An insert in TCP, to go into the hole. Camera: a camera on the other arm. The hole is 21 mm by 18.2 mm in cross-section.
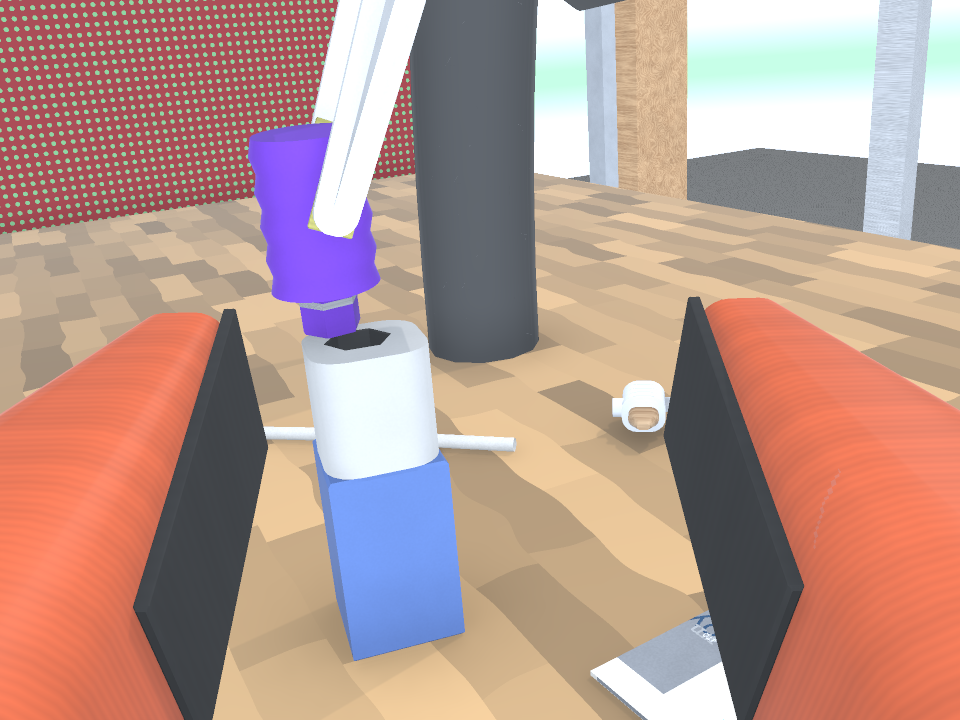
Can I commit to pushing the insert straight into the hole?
No. Swing the insert's tail end 4° to the far side, pivoting on its leading end. Turn it 11° clockwise, as seen from its tail end. Move the insert 7.4 mm right and 12.8 mm to the near side. Then guide it straight in.
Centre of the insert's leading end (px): [332, 327]
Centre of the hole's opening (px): [357, 338]
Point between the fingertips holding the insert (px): [320, 224]
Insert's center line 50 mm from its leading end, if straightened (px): [311, 175]
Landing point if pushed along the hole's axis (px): [333, 330]
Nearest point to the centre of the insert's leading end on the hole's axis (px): [357, 336]
